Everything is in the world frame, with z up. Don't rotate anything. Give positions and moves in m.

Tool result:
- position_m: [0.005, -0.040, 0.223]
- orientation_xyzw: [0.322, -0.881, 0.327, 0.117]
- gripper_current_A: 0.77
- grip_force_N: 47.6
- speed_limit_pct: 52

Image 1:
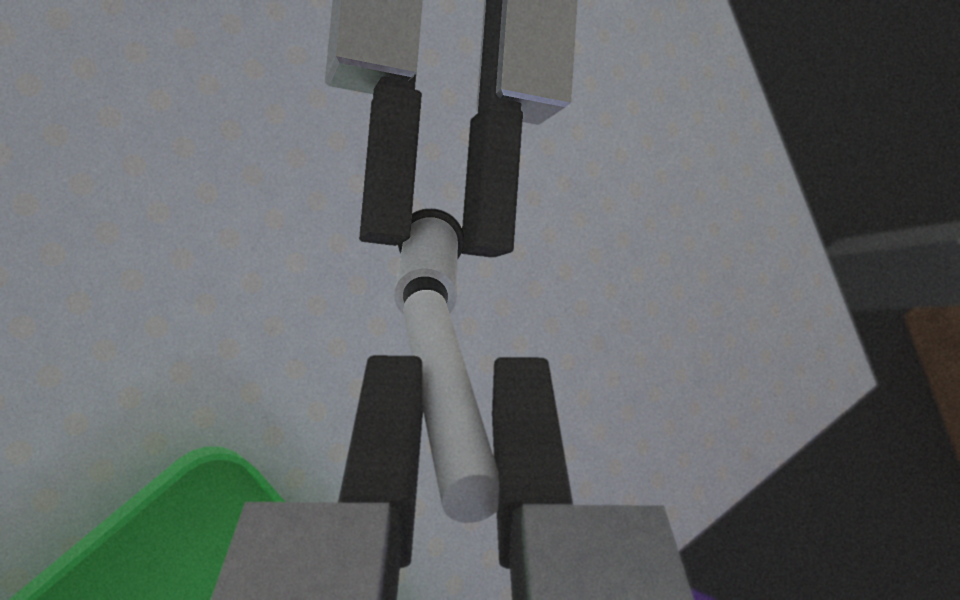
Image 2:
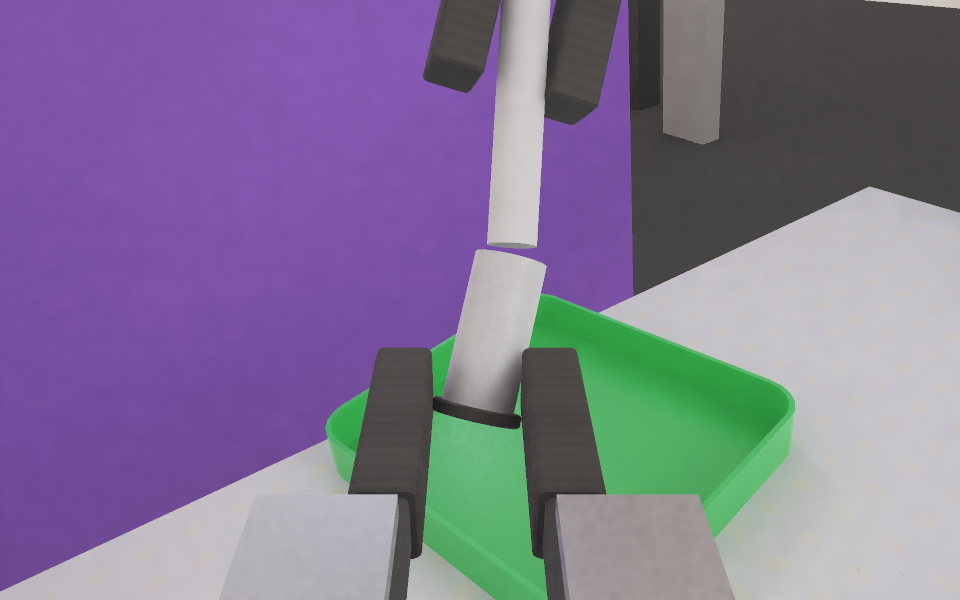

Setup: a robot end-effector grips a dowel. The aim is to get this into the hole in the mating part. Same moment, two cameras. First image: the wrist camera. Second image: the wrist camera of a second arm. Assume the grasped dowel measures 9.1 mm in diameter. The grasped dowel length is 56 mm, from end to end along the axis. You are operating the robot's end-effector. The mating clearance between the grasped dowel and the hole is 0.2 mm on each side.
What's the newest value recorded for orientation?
[0.322, -0.881, 0.327, 0.117]
